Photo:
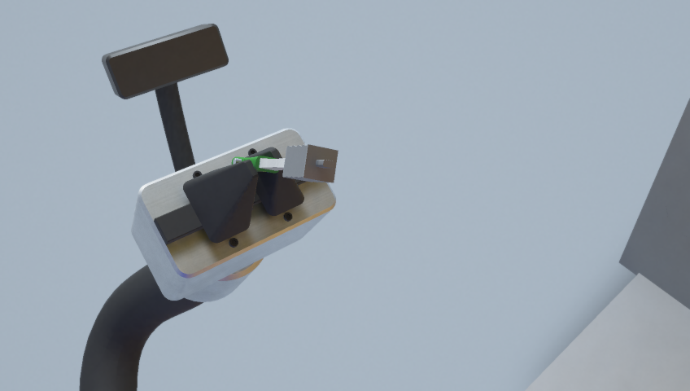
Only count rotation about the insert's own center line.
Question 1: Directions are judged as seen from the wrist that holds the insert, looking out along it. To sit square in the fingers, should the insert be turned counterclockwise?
no

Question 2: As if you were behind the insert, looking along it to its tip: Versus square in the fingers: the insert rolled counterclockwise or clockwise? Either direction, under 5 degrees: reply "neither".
counterclockwise
